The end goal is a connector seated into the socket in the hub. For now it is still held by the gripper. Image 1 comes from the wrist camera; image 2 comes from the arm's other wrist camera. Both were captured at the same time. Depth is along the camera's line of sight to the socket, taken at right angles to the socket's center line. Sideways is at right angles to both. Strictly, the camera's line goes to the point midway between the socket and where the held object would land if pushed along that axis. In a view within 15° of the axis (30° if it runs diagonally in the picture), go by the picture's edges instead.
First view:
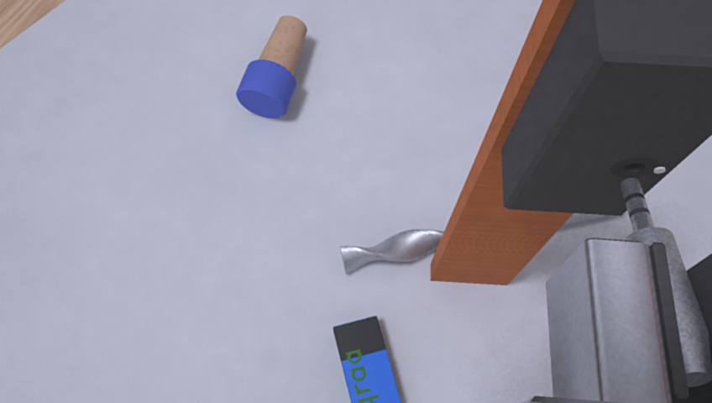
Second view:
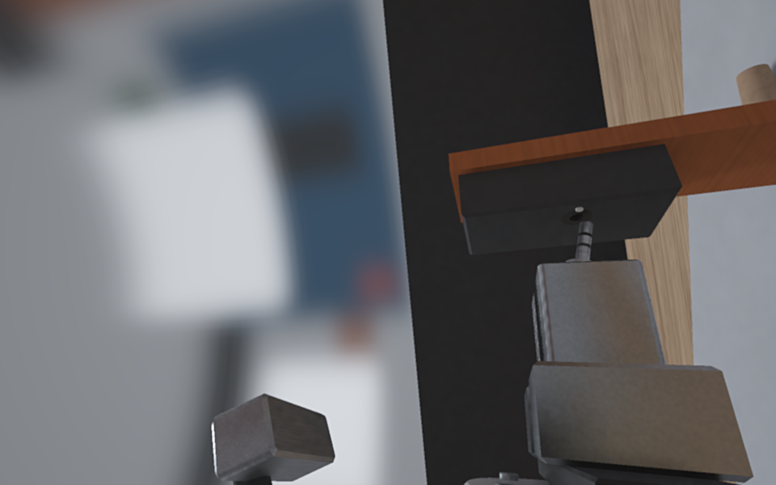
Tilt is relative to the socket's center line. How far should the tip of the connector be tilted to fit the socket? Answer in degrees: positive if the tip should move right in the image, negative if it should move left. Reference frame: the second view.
-16°
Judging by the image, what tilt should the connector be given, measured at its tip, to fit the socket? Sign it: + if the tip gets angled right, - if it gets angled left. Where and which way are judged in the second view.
-16°
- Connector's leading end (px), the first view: (629, 182)
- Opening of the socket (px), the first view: (634, 167)
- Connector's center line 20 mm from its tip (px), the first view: (657, 269)
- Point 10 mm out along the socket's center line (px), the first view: (640, 216)
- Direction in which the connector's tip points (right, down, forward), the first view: [0.04, -0.77, 0.64]
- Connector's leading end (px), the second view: (586, 222)
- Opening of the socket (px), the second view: (576, 217)
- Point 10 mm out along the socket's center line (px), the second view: (584, 247)
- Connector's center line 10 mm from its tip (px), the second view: (583, 252)
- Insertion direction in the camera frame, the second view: [0.02, -0.88, 0.47]
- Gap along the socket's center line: 2.0 mm
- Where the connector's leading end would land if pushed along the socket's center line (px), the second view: (585, 216)
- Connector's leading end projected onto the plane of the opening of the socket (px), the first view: (627, 172)
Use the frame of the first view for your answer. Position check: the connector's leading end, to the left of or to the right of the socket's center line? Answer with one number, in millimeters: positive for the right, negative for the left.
-1.2
